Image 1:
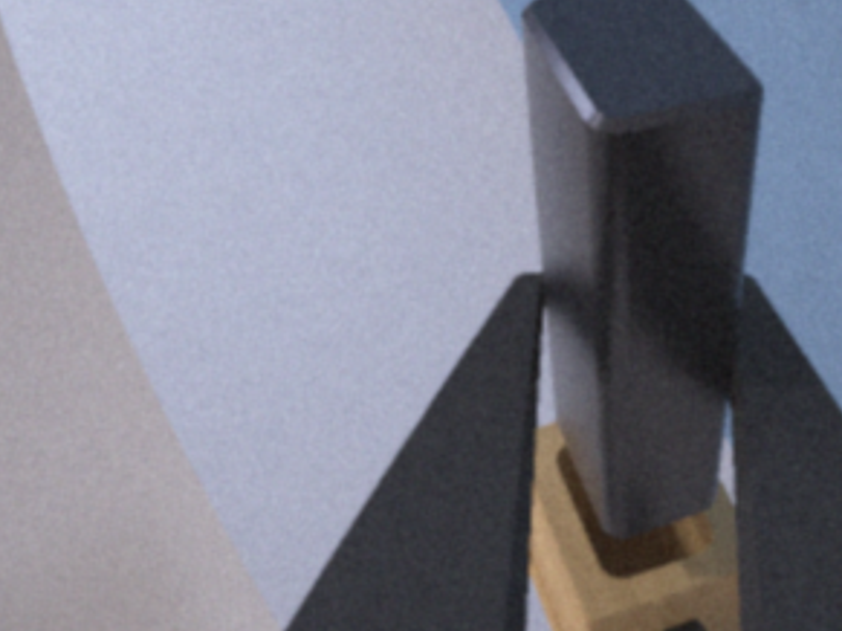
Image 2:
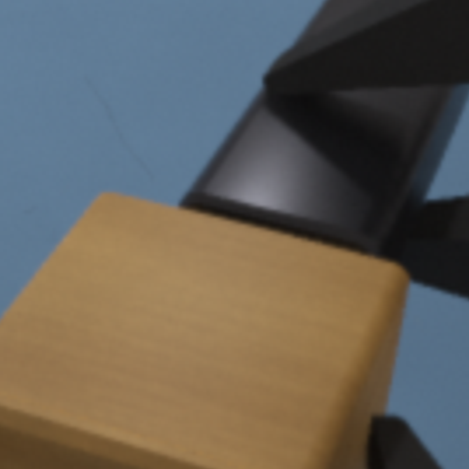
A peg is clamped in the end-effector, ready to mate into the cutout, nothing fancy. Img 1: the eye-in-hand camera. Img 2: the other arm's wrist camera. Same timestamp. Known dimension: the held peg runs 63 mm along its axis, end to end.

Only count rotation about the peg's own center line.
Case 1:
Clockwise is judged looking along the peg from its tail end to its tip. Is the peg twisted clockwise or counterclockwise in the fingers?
counterclockwise
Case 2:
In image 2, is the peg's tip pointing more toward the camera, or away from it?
toward
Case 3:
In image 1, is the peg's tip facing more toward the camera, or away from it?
away
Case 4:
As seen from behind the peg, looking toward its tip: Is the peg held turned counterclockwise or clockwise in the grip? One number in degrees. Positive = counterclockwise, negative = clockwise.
22
